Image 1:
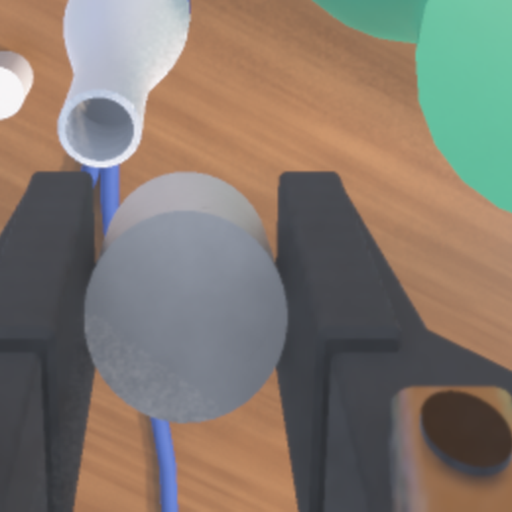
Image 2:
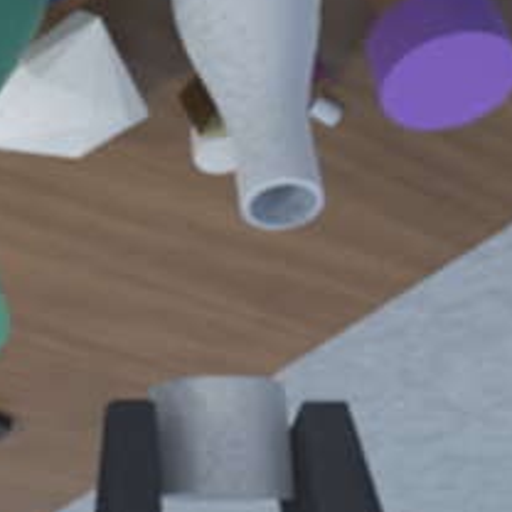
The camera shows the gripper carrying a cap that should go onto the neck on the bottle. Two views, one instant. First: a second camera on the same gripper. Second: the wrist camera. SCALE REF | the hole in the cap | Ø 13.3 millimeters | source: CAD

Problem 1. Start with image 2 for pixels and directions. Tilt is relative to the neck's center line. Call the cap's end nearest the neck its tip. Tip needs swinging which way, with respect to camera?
Away from the camera.
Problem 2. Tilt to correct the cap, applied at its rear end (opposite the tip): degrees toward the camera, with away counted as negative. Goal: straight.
16°
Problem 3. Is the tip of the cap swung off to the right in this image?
Yes.
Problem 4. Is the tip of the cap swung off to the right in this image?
Yes.
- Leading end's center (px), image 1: x=186, y=256
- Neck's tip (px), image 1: x=99, y=129
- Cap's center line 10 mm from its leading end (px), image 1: x=185, y=297
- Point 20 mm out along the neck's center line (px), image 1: x=79, y=211
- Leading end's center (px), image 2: x=216, y=387
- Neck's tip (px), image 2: x=282, y=205
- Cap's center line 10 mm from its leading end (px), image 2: x=221, y=467
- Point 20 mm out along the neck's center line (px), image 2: x=303, y=321
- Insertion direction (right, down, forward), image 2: [0.01, -0.79, 0.61]
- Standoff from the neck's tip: 29 mm
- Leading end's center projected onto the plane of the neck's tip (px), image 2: x=198, y=209
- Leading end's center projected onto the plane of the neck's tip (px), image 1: x=186, y=124
